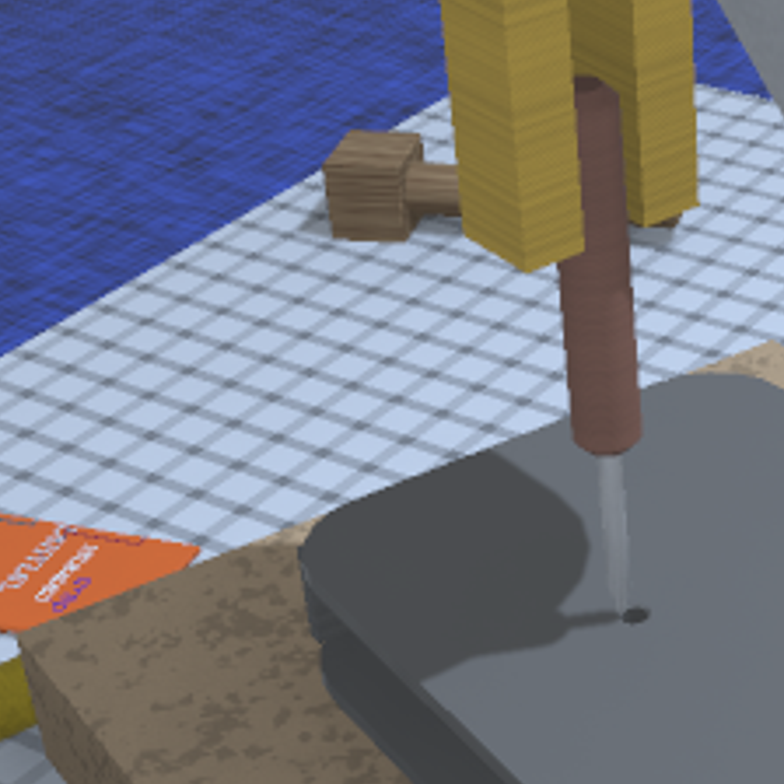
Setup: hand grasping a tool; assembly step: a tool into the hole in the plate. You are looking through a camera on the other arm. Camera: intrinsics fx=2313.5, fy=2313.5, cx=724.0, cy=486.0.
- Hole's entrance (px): (634, 613)
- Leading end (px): (621, 614)
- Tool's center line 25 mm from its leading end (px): (610, 468)
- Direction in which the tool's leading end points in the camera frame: [0.04, 0.84, 0.54]
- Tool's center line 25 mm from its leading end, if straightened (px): (610, 468)
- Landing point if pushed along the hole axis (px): (621, 615)
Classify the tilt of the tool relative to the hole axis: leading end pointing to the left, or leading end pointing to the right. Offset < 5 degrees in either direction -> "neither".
neither
